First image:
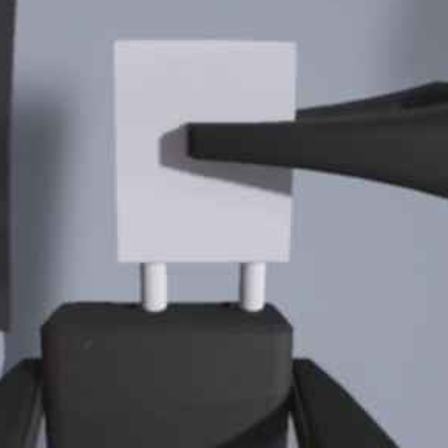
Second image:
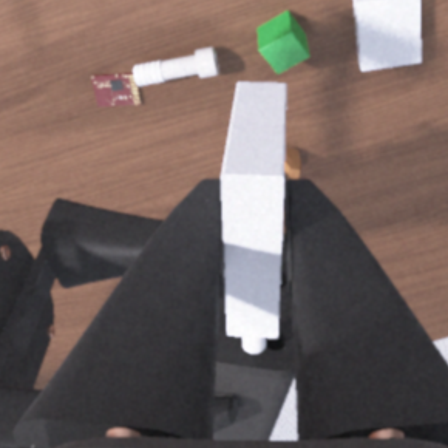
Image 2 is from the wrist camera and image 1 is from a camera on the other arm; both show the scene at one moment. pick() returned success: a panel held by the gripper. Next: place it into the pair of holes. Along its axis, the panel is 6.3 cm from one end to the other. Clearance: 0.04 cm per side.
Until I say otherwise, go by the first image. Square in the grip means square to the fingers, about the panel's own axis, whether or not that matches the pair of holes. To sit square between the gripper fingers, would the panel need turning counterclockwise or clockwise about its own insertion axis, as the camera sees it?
Counterclockwise
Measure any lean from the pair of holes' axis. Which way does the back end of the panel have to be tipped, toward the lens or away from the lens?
Away from the lens
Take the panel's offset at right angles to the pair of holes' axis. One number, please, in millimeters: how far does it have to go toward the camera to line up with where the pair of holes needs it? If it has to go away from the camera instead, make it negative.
-5 mm
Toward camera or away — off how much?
5 mm toward the camera.
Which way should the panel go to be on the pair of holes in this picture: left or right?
left
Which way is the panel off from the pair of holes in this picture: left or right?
right
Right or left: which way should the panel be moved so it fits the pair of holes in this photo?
left
